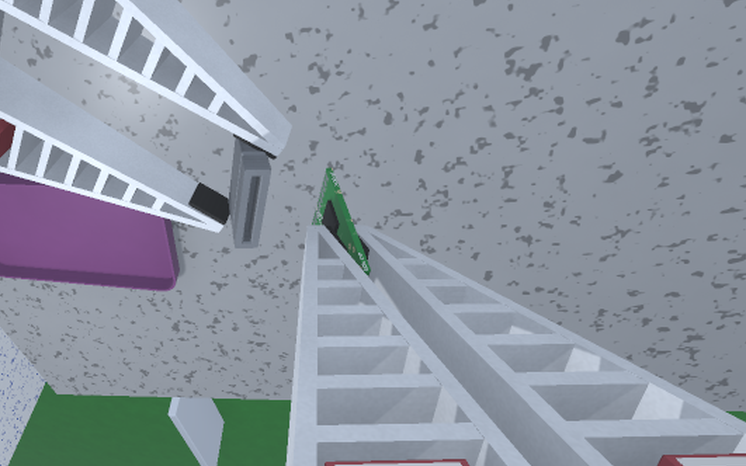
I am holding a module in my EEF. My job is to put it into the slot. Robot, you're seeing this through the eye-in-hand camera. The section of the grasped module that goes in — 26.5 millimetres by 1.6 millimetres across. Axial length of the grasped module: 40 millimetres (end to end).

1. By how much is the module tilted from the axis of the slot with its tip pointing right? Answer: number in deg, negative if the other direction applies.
+1

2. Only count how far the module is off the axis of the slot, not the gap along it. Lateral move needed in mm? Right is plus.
-20.3 mm

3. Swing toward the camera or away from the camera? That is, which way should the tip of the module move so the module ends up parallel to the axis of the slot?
Toward

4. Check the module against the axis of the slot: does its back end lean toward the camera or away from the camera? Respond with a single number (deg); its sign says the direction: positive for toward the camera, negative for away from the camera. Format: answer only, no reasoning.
+2
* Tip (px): (319, 202)
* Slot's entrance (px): (251, 211)
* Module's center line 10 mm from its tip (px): (326, 224)
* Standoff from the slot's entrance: 0.6 mm
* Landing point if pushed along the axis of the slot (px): (319, 201)
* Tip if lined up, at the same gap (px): (252, 213)
